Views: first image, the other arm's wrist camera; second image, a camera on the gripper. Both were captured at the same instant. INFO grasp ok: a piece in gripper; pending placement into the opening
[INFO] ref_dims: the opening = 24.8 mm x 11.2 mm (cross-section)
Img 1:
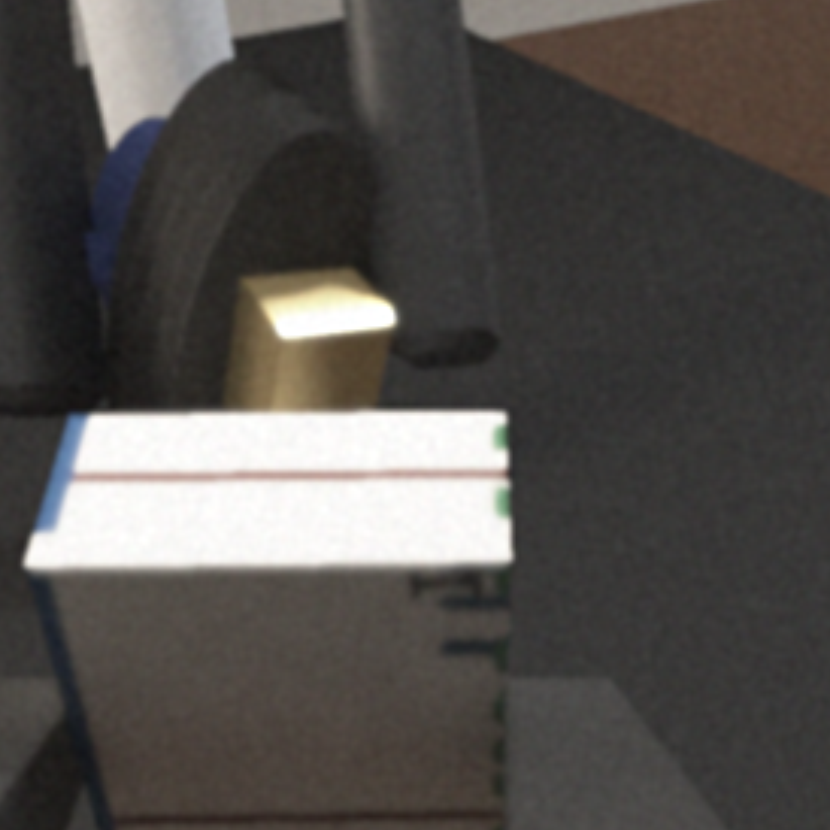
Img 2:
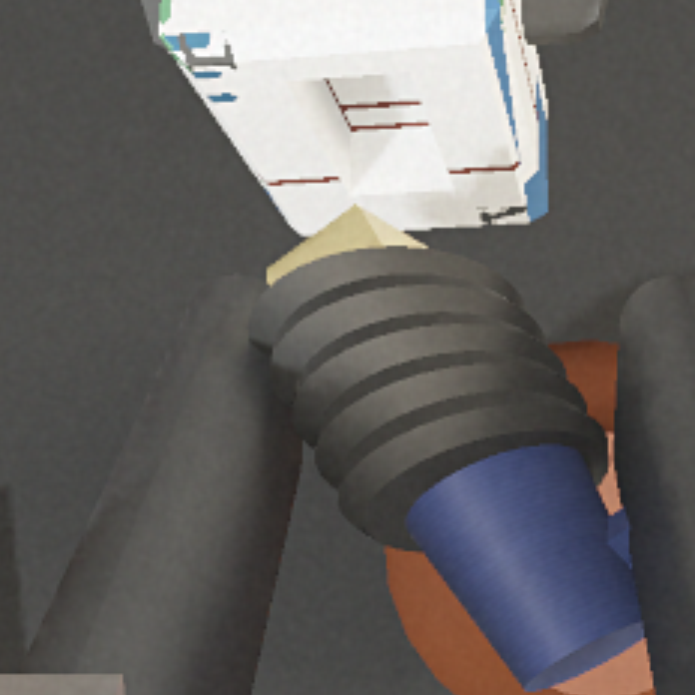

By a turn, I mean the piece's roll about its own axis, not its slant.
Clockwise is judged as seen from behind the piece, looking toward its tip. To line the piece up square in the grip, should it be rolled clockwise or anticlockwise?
clockwise
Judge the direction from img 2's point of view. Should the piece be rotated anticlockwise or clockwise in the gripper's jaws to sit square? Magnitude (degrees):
clockwise, 23°
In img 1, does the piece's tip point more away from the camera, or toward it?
toward
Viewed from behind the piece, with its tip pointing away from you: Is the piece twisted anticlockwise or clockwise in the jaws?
anticlockwise
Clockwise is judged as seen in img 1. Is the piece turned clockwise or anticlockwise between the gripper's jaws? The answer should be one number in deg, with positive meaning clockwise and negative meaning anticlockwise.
+23
